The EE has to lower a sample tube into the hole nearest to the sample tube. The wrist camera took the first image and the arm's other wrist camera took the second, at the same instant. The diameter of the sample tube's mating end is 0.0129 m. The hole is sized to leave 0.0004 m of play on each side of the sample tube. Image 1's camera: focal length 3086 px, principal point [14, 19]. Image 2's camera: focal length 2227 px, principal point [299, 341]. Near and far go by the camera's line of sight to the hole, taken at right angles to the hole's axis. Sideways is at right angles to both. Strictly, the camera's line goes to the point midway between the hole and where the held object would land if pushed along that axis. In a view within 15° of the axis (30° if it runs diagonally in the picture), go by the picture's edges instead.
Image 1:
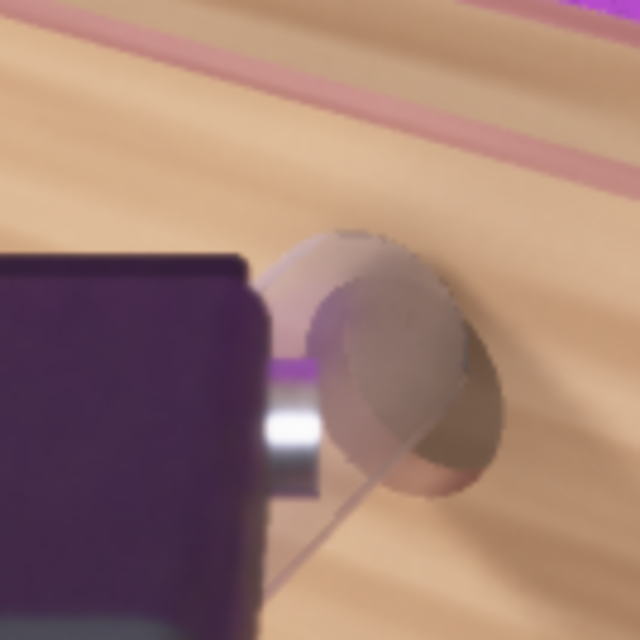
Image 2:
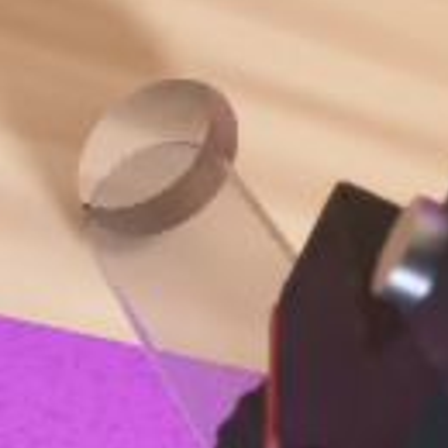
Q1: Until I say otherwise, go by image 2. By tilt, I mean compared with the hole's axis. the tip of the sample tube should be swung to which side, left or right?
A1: left
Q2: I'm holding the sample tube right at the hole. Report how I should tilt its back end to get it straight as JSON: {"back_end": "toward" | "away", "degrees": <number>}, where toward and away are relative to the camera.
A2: {"back_end": "away", "degrees": 10}
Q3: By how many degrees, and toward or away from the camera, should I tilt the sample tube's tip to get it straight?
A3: 10 degrees, toward the camera.
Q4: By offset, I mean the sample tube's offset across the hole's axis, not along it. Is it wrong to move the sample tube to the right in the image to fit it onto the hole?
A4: No
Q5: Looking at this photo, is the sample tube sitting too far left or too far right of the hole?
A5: It's sitting too far left.
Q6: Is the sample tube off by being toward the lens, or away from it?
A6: Away from the lens, 3.0 mm.
